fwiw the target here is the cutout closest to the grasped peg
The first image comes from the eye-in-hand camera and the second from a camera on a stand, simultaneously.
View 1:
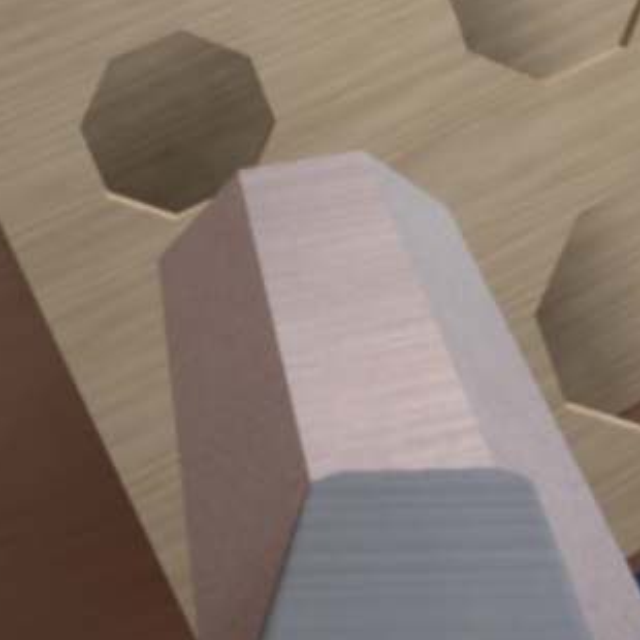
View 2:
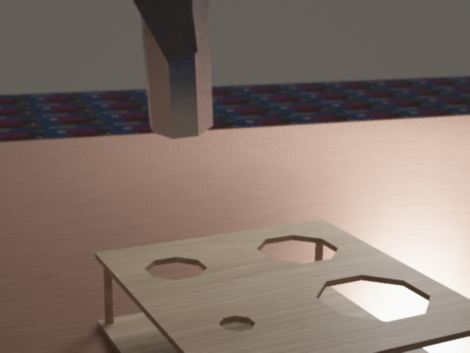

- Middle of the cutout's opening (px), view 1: (179, 126)
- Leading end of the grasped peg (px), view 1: (310, 280)
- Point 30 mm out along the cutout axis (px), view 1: (208, 175)
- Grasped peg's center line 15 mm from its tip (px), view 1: (339, 381)
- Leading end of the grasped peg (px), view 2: (181, 123)
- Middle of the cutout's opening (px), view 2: (175, 268)
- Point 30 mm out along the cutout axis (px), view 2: (175, 213)
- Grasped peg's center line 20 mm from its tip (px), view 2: (178, 87)
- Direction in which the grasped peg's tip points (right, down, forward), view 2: [0.02, 0.85, 0.53]
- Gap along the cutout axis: 77.2 mm
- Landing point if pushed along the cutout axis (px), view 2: (181, 266)
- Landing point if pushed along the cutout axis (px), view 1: (198, 114)

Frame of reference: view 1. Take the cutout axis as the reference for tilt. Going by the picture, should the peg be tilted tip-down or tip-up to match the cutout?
tip-down

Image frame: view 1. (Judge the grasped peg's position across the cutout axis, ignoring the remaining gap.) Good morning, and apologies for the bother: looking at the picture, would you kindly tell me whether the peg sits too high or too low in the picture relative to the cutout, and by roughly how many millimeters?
Too high, by 1.8 mm

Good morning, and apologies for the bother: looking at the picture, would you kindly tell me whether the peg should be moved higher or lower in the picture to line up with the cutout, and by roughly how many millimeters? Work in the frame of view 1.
Lower, by 1.8 mm
